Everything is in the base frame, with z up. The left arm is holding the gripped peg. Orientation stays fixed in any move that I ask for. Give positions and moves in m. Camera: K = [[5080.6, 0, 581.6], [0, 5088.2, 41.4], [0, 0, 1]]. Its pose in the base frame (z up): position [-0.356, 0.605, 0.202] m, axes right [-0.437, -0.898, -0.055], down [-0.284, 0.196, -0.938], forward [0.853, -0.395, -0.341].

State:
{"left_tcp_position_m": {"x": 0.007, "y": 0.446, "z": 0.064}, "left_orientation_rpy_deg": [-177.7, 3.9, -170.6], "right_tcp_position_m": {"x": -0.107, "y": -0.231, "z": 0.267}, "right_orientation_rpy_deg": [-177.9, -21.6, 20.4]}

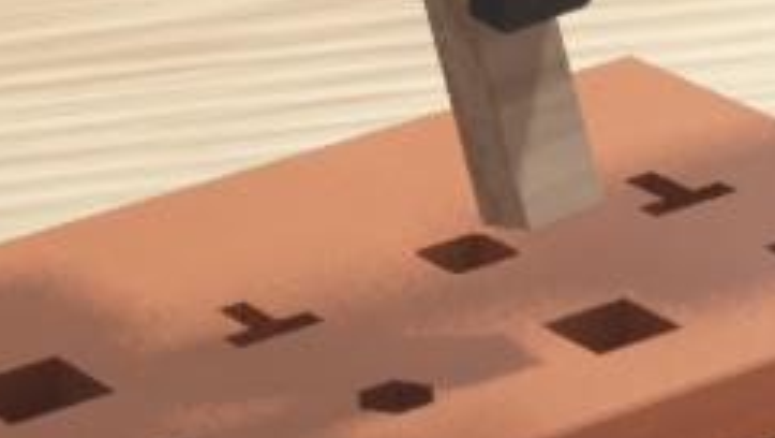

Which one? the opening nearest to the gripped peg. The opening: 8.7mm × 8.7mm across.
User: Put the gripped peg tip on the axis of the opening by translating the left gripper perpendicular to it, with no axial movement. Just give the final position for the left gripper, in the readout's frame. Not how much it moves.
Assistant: {"x": 0.008, "y": 0.440, "z": 0.064}
